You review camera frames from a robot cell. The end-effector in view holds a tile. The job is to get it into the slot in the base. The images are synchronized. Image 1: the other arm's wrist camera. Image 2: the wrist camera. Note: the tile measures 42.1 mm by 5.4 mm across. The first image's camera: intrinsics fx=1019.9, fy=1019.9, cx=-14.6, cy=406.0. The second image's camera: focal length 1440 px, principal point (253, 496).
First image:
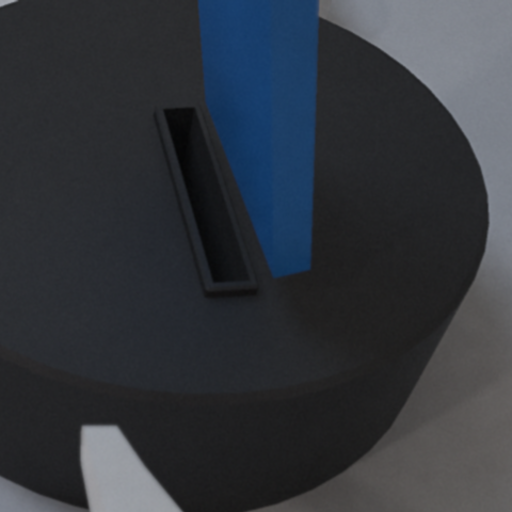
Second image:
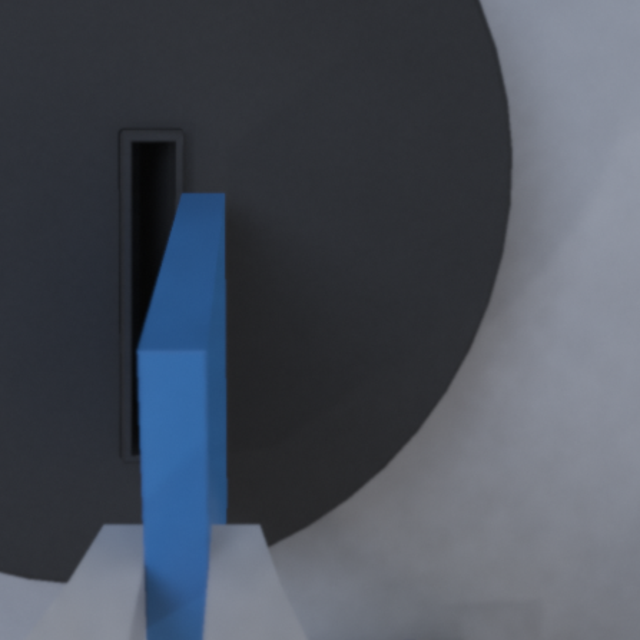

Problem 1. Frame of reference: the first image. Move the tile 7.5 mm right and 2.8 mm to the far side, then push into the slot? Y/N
No. That move goes the wrong way. Swing the tile's back end 12° right and 5° to the far side, pivoting on its leading end. Move the tile 7.5 mm left and 2.8 mm to the far side. Then push it straight in.
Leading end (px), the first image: (253, 180)
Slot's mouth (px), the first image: (203, 188)
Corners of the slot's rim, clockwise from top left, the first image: (162, 108), (195, 106), (250, 280), (213, 283)
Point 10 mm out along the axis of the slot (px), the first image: (214, 140)
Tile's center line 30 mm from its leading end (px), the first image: (248, 16)
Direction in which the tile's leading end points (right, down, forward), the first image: [0.23, 0.57, 0.79]
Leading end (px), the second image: (205, 354)
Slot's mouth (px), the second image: (152, 304)
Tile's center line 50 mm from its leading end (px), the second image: (189, 490)
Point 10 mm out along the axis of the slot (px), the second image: (166, 323)
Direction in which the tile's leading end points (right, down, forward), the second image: [0.00, -0.36, 0.93]
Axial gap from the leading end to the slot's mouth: 6.1 mm
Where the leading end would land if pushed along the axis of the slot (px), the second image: (196, 342)
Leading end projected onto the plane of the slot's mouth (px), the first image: (246, 208)
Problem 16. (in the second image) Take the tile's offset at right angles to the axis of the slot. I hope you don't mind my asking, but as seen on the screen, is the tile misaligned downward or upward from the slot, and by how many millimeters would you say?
Downward, 5.6 mm
